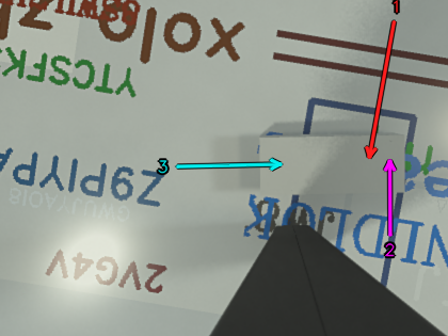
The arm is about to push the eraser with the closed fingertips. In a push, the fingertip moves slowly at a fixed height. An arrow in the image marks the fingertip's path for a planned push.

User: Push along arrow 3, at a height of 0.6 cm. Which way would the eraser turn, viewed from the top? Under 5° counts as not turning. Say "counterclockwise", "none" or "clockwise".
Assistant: none
